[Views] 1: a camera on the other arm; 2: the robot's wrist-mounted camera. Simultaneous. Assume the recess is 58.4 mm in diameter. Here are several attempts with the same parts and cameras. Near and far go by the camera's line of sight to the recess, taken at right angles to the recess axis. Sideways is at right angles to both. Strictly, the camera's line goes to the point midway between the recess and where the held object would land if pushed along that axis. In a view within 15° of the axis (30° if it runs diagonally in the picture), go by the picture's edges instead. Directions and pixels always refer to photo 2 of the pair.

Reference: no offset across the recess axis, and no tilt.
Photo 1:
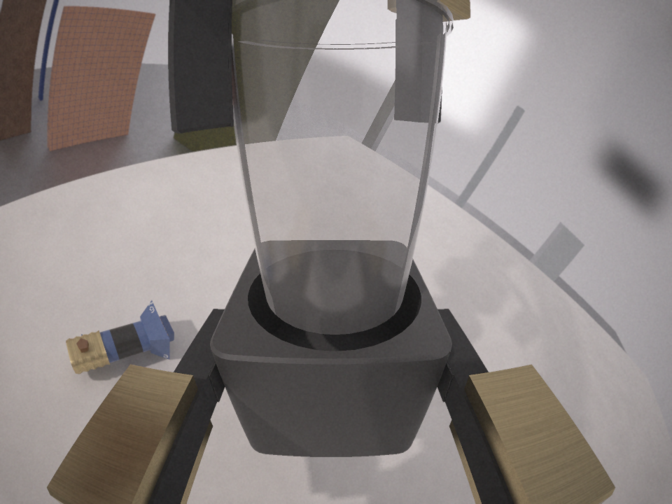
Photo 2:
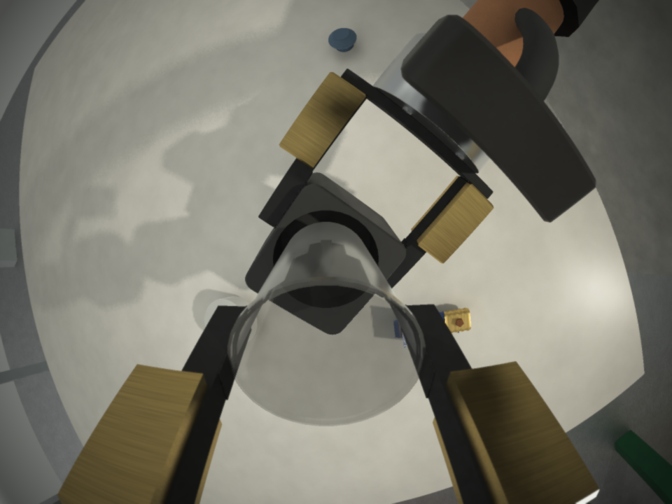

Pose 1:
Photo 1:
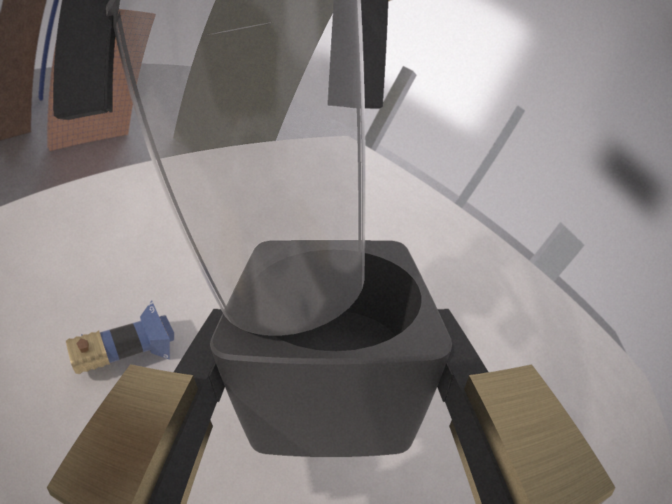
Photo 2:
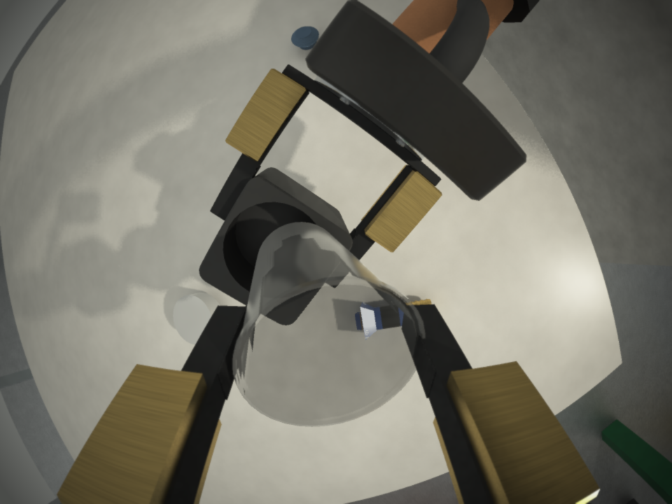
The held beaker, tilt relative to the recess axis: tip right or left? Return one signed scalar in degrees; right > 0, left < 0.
-8.1
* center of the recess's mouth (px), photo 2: x=273, y=253

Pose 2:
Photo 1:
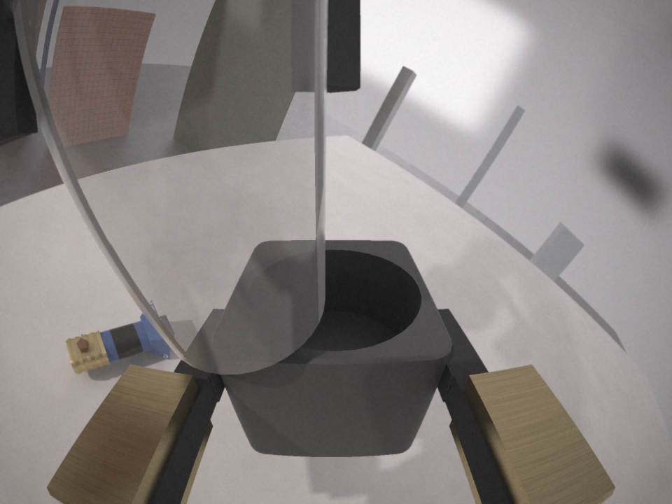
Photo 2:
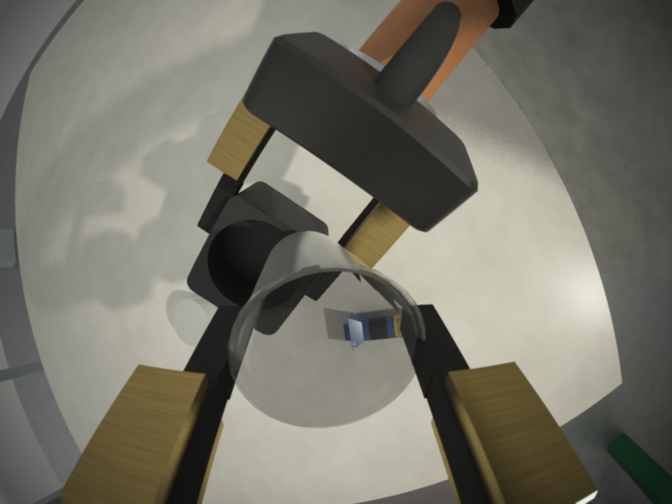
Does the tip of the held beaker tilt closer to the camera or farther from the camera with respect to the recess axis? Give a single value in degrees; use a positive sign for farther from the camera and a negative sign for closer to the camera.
8.2
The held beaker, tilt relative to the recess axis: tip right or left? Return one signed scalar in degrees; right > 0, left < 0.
-5.6
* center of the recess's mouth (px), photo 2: x=253, y=267

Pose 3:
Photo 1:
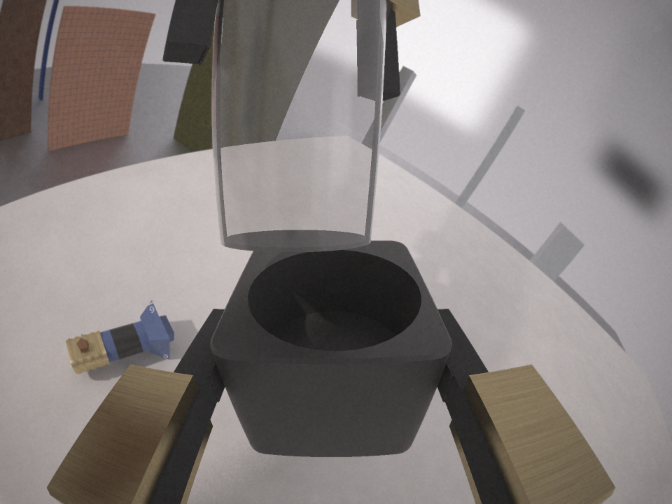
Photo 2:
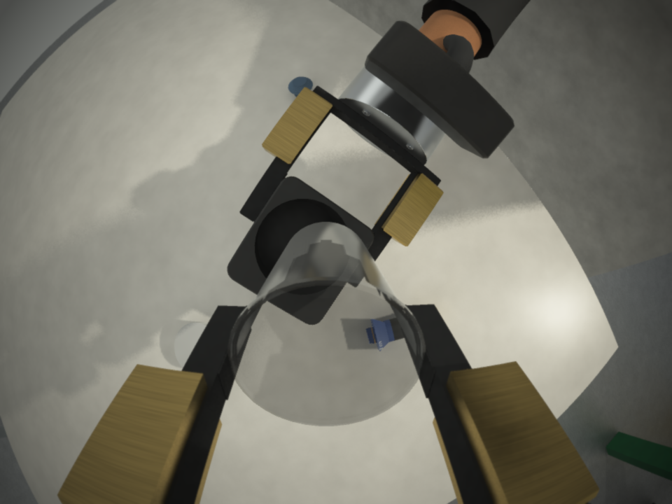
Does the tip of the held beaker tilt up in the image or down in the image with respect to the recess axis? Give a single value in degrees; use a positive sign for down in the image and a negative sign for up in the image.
-14.0
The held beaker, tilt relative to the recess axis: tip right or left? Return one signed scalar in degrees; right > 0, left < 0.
10.0
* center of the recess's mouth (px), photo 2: x=303, y=247

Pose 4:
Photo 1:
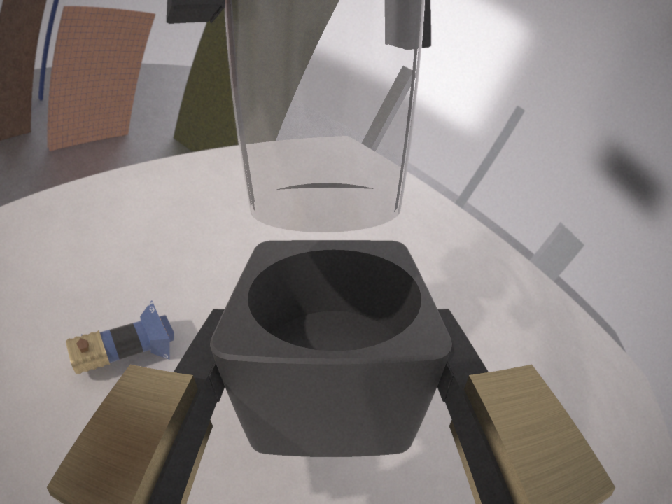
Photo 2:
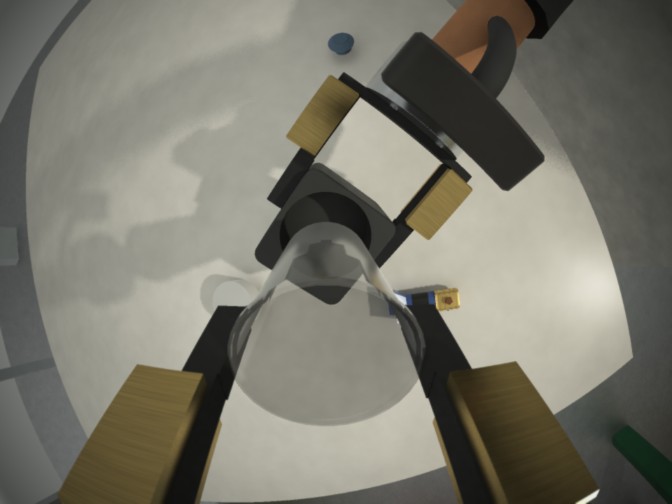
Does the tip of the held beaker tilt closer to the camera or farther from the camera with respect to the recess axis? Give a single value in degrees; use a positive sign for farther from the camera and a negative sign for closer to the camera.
0.0
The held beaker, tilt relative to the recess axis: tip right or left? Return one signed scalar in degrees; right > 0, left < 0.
0.0
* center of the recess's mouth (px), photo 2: x=325, y=237

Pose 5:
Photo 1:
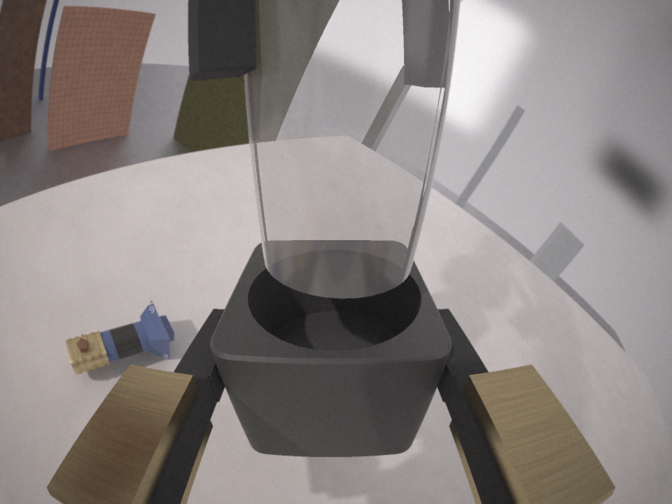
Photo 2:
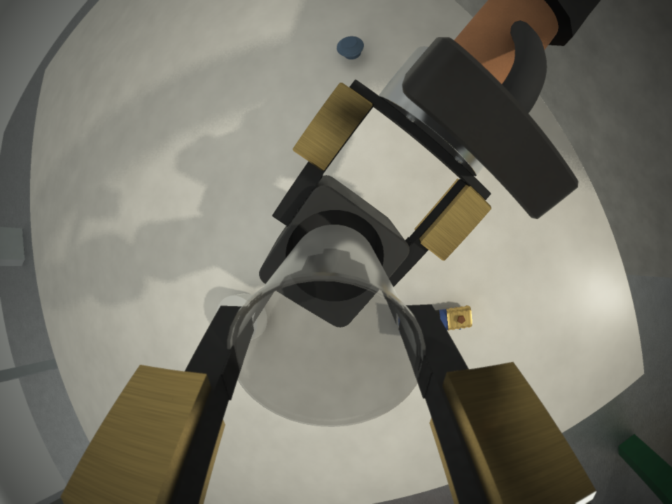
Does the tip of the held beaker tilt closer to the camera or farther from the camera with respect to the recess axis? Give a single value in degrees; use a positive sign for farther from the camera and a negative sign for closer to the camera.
1.1
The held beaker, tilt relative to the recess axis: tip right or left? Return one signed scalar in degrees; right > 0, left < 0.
2.1
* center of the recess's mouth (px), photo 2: x=334, y=258
